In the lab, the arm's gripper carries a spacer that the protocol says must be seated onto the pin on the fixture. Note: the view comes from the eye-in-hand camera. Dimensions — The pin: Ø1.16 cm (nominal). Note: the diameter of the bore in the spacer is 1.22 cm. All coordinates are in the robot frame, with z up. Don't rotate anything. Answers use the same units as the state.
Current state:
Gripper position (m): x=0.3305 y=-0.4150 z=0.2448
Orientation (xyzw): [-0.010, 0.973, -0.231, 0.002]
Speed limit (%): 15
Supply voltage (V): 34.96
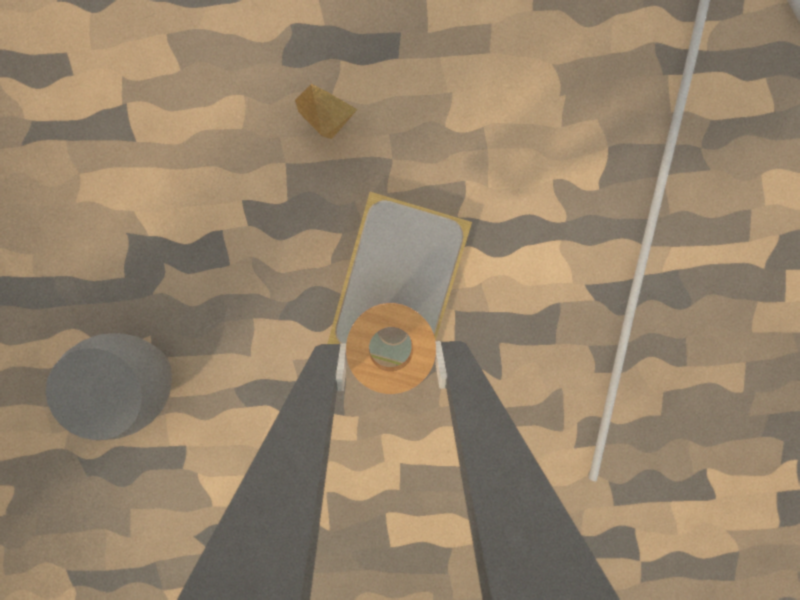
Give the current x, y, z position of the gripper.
x=0.3305 y=-0.4150 z=0.2448
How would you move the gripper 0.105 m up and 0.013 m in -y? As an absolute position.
x=0.3305 y=-0.4280 z=0.3498
